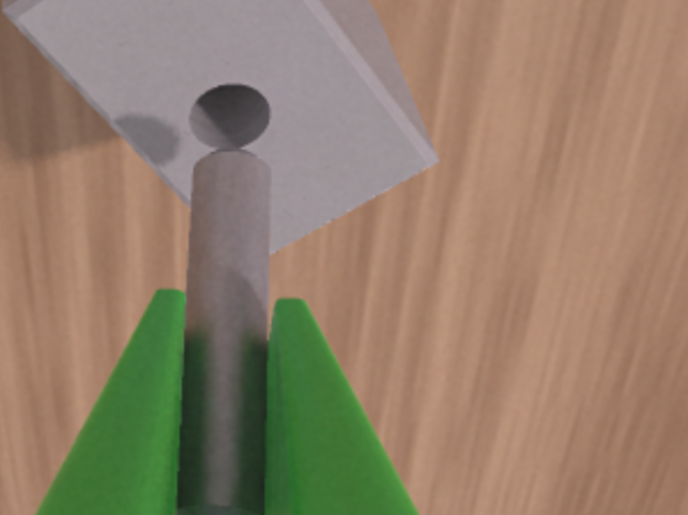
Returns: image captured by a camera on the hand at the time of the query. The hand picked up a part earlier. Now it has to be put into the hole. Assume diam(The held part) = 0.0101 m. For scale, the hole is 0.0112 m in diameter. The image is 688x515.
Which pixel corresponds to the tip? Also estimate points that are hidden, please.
(232, 161)
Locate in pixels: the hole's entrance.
(229, 117)
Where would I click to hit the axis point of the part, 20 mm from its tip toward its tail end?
(226, 301)
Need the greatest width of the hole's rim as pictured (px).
82
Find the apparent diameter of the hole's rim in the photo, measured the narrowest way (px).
65
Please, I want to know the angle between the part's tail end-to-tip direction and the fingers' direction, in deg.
19.9
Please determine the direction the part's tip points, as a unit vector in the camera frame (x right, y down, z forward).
[0.10, -0.85, 0.52]
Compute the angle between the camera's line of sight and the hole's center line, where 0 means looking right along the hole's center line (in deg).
36.7
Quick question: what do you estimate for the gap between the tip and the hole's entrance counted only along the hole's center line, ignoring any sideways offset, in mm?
10
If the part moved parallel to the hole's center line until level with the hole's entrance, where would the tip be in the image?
(223, 116)
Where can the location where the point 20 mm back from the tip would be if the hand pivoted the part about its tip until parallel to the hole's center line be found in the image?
(253, 266)
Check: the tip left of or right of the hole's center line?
Left
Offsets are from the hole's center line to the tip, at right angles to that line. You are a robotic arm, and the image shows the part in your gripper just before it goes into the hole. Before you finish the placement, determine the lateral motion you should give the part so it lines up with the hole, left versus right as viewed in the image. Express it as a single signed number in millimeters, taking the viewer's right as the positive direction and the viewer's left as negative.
+1 mm
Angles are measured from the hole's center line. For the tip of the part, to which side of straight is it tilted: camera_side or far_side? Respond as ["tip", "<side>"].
["tip", "camera_side"]
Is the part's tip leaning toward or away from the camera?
It's leaning toward the camera.
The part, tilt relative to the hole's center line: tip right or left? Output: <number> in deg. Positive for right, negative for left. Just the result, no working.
11.4
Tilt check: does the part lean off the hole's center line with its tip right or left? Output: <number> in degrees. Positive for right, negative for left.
11.4
